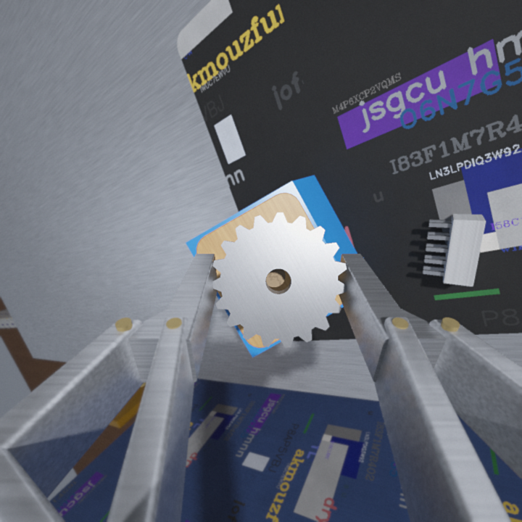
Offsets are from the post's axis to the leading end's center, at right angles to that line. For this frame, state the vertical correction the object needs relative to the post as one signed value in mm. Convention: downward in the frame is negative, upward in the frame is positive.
+0.9 mm
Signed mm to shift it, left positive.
1.8 mm
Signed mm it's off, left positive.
-1.8 mm
